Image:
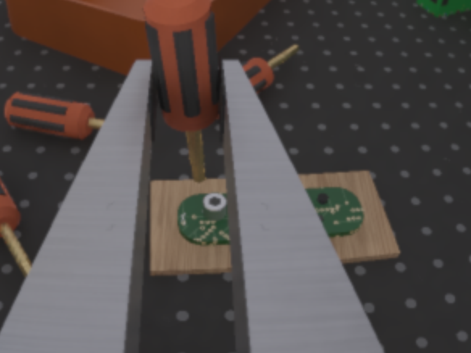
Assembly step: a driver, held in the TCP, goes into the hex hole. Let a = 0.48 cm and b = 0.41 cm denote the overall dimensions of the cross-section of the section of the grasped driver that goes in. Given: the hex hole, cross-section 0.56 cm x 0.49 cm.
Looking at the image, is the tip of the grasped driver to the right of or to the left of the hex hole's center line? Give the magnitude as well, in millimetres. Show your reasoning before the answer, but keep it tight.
Bottom at (199, 178), hex hole at (214, 201)
Gap along the axis ≈ 24.9 mm
Pushed straight in, it lands at (198, 222)
Its miss has a component of 15.6 px to the left
Scale that way ≈ 2.53 px/mm
Offset = 15.6 / 2.53 = 6.2 mm
Answer: 6.2 mm left

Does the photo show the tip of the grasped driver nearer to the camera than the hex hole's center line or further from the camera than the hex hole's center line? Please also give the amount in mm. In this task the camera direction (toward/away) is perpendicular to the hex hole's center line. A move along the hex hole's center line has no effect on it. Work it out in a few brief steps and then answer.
Bottom at (199, 178), hex hole at (214, 201)
Gap along the axis ≈ 24.9 mm
Pushed straight in, it lands at (198, 222)
Its miss has a component of 21.4 px nearer to the camera
Scale that way ≈ 1.92 px/mm
Offset = 21.4 / 1.92 = 11.1 mm
Answer: 11.1 mm nearer

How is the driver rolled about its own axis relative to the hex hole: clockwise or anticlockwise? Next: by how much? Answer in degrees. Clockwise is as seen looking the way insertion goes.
Unclear from this view: probably between 20° clockwise and 23° anticlockwise. I'd look again from closer, or from another side.

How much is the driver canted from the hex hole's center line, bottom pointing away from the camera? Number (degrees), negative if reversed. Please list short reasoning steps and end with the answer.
Bottom at (199, 178)
50 mm back along its center line: (186, 74)
If it were straight, that would be at (202, 61)
The difference has a component of 12.5 px nearer to the camera
At about 1.94 px/mm, that's 12.5 / 1.94 = 6.4 mm
Its top leans asin(6.4 / 50) = 7° that way, so its bottom points further from the camera
Answer: 7

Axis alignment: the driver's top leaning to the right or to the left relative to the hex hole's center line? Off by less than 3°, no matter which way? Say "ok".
Left

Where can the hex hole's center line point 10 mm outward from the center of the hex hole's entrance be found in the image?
(215, 184)

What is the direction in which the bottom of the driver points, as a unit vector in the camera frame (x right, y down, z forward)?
[0.09, 0.72, 0.69]
